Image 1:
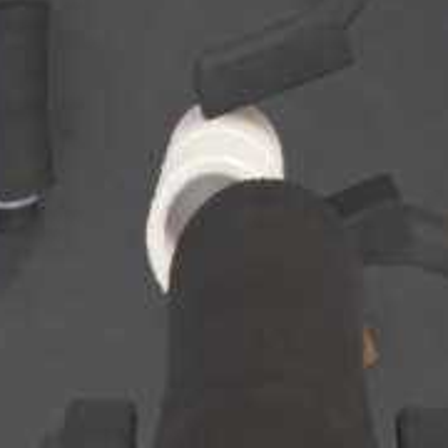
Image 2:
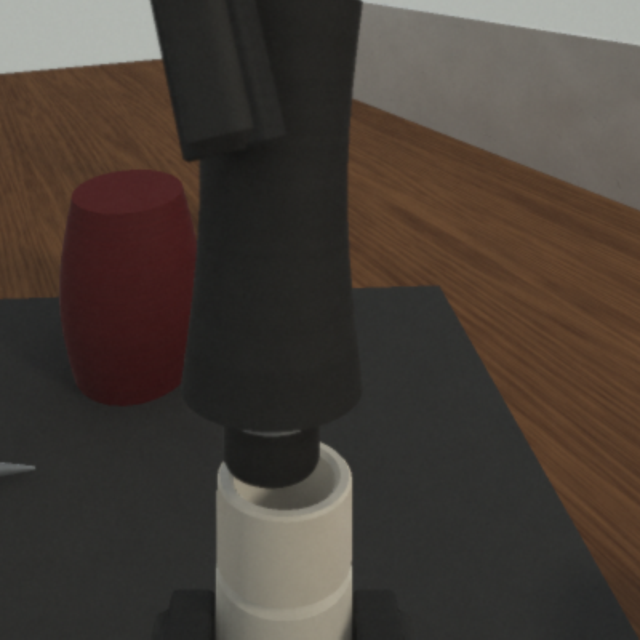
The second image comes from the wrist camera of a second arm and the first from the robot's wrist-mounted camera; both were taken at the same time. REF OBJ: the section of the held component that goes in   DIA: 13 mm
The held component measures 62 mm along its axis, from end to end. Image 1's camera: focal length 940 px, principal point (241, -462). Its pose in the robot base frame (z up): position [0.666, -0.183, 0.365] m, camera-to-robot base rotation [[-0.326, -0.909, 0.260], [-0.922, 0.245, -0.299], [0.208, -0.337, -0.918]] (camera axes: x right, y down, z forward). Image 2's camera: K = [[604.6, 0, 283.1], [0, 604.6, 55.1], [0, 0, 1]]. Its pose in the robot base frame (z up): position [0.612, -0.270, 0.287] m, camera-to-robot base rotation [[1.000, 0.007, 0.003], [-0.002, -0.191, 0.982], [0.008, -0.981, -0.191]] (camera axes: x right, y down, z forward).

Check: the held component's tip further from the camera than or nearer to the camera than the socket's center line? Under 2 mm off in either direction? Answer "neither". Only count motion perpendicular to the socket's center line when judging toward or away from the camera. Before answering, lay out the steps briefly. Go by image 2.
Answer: Image 2: tip at (271, 458), socket at (284, 471)
Image 1: tip at (266, 253), socket at (215, 236)
Let g be the gap along the axis, d the offset away from image 2's camera, and s the offset to the right in image 2
s ≈ -1.9 mm
In image 2 it looks 1.4 mm out along the axis: 0.85 g + 0.52 d + 0.01 s = 1.4
In image 1 it looks 6.9 mm across the axis (right is positive): -0.9 d - 0.44 s = 6.9
Solving: g = 5.8 mm, d = -6.7 mm
Answer: nearer
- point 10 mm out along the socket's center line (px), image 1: (211, 271)
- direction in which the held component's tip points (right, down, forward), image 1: [0.03, 0.27, 0.96]
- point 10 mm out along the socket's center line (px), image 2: (285, 400)
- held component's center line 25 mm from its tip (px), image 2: (272, 270)
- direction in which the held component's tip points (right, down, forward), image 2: [-0.01, 1.00, -0.06]
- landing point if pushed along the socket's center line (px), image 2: (271, 503)
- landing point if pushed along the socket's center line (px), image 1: (266, 233)
